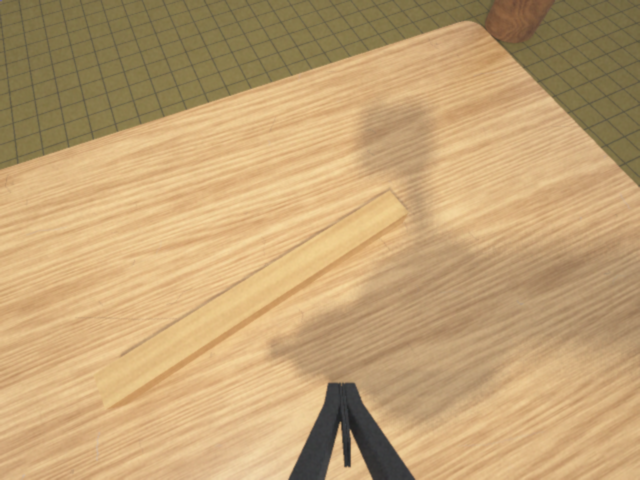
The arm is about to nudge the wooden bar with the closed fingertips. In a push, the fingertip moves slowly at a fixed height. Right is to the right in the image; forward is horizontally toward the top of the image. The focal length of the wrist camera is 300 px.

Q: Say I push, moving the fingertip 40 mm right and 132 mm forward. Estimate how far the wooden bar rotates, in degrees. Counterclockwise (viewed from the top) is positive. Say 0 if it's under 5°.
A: 11

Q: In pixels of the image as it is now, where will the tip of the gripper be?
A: [394, 180]

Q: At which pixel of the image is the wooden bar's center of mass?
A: [268, 288]
